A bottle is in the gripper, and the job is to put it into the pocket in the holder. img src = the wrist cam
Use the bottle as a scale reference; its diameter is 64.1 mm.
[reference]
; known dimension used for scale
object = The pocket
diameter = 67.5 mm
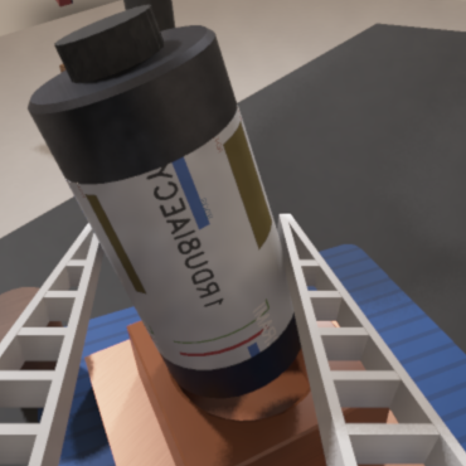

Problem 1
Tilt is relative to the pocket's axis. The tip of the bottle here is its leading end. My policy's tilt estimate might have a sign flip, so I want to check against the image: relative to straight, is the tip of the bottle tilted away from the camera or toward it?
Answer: The tip is tilted toward the camera.
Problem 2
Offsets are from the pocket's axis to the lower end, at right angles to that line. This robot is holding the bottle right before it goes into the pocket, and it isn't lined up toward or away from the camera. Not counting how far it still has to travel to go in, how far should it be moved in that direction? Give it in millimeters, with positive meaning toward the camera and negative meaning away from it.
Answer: -3 mm
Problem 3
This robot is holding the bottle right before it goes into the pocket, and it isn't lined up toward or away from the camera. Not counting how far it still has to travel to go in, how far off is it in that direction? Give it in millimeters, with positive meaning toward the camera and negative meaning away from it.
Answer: +3 mm
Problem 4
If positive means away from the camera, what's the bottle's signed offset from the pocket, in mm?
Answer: -3 mm
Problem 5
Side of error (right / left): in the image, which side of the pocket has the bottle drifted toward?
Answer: Left
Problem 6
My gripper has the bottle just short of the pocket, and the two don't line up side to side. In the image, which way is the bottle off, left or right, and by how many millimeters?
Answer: Left, 3 mm
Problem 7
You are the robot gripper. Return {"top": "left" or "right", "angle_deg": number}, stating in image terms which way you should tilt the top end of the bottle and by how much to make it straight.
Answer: {"top": "right", "angle_deg": 14}
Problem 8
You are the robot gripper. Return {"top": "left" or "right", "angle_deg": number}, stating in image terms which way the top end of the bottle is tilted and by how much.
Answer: {"top": "left", "angle_deg": 14}
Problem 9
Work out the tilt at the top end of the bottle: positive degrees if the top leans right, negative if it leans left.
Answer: -14°
